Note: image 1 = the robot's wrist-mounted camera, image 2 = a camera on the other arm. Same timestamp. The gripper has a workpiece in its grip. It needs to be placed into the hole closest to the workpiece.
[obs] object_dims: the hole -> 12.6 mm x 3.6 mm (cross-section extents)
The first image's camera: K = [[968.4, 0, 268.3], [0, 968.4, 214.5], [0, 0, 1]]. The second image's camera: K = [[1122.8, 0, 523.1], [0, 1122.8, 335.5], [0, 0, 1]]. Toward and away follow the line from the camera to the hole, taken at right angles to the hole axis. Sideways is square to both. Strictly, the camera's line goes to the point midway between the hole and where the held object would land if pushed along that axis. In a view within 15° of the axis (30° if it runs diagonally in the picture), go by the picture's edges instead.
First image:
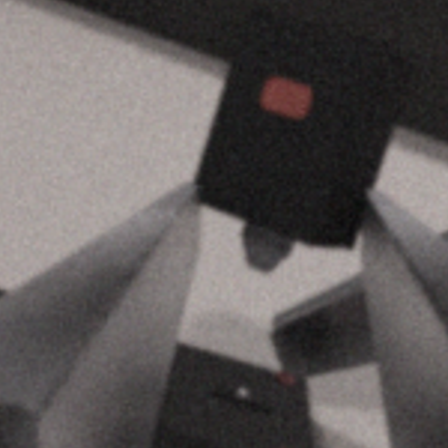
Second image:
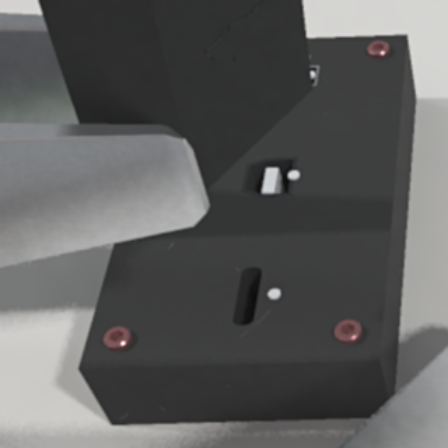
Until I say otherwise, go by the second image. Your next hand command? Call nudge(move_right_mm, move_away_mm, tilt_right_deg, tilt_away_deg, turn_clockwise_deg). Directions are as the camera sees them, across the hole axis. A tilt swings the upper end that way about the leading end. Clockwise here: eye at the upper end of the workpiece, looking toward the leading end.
nudge(-1.8, -4.6, -5, 3, -30)
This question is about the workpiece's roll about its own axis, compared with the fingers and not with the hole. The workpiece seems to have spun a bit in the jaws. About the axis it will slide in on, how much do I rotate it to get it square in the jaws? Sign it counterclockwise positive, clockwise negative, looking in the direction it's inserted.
27°
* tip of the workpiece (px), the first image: (257, 271)
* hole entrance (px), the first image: (241, 402)
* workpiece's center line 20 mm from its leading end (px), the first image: (289, 170)
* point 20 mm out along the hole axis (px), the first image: (272, 308)
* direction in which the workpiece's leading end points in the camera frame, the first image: [-0.31, 0.95, 0.10]
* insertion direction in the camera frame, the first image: [-0.30, 0.93, 0.19]
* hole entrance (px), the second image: (247, 295)
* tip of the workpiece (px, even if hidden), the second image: (212, 161)
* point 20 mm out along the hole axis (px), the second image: (217, 213)
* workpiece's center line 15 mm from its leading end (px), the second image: (195, 84)
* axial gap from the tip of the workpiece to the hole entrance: 26.2 mm
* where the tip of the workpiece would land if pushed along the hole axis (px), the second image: (251, 273)
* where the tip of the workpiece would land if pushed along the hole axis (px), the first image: (217, 395)
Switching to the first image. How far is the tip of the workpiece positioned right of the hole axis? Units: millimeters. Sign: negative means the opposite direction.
-5.0
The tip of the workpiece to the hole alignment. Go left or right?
right
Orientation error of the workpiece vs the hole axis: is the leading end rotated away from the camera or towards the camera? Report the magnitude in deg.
6° towards
